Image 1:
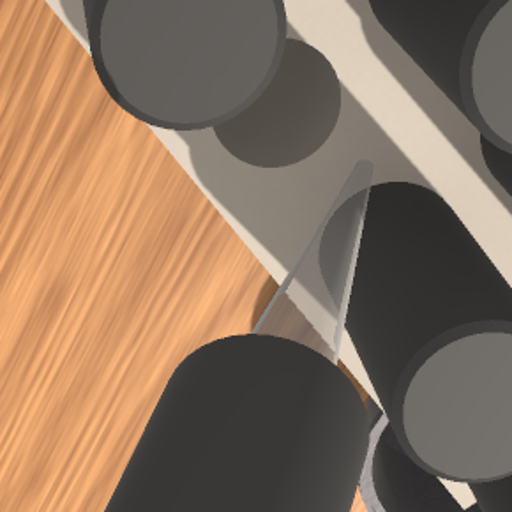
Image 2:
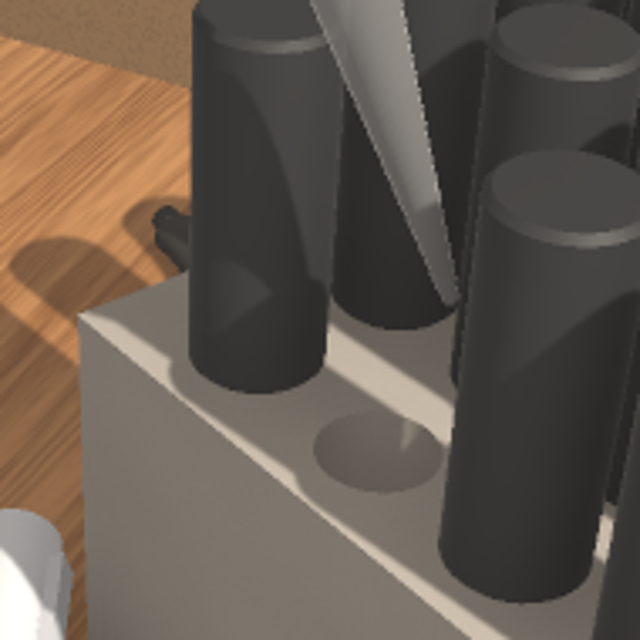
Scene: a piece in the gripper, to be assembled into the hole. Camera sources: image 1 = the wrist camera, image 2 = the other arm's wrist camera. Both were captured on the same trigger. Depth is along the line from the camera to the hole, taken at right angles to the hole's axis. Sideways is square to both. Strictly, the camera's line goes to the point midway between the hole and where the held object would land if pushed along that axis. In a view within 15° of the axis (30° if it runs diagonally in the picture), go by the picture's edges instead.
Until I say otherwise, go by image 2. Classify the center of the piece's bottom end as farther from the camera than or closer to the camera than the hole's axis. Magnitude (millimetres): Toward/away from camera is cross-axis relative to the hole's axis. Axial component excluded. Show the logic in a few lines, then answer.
Image 2: tip at (450, 298), hole at (378, 451)
Image 1: tip at (364, 167), hole at (275, 103)
Let g be the gap along the axis, d the offset away from image 2's camera, and s the offset to the right in image 2
s ≈ 7.1 mm
In image 2 it looks 19.3 mm out along the axis: 0.78 g + 0.62 d - 0.01 s = 19.3
In image 1 it looks 11.5 mm out along the axis: 0.28 g - 0.78 d + 0.57 s = 11.5
Solving: g = 25.2 mm, d = -0.5 mm
So: 0.5 mm closer
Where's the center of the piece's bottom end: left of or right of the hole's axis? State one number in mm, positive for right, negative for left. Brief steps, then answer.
Tip at (450, 298), hole at (378, 451)
Gap along the axis ≈ 25.2 mm
Pushed straight in, it lands at (432, 459)
Its miss has a component of 54.8 px right
Scale that way ≈ 7.69 px/mm
Offset = 54.8 / 7.69 = 7.1 mm
So: 7.1
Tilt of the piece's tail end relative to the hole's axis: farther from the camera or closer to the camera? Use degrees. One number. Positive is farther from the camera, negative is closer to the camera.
-11
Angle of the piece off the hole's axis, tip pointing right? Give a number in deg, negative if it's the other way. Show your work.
Tip at (450, 298)
30 mm back along its center line: (391, 109)
If it were straight, that would be at (476, 76)
The difference has a component of 81.2 px left
At about 8.98 px/mm, that's 81.2 / 8.98 = 9.0 mm
Its tail end leans asin(9.0 / 30) = 17° that way, so its tip points right
So: 17
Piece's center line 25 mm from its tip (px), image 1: (325, 268)
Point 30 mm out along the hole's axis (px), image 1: (310, 169)
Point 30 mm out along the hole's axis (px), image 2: (396, 257)
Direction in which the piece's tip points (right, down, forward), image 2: [0.27, 0.64, 0.72]
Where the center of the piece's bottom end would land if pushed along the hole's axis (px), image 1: (329, 113)
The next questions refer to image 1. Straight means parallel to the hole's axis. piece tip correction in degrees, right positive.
-21
